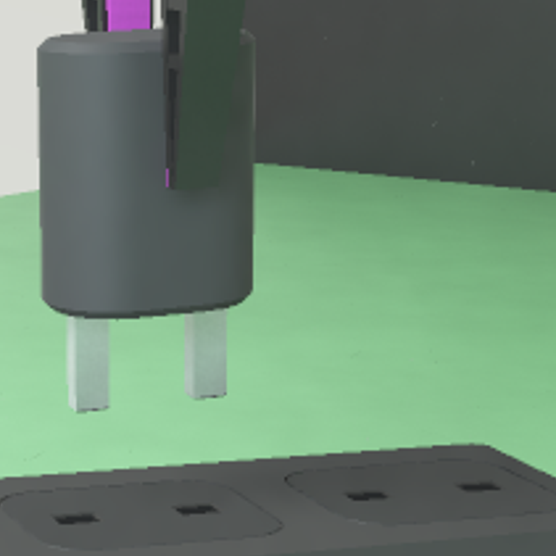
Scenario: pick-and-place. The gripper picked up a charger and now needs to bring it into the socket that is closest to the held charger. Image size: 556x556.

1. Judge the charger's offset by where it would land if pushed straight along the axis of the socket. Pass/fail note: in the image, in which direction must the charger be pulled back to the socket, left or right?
Left

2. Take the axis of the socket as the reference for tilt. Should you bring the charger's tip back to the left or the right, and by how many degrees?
The left, 2°

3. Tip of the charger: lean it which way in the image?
Left

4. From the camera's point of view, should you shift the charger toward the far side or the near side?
The near side

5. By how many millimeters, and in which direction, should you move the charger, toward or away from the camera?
14.8 mm toward the camera

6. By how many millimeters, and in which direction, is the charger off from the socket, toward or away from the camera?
14.8 mm away from the camera
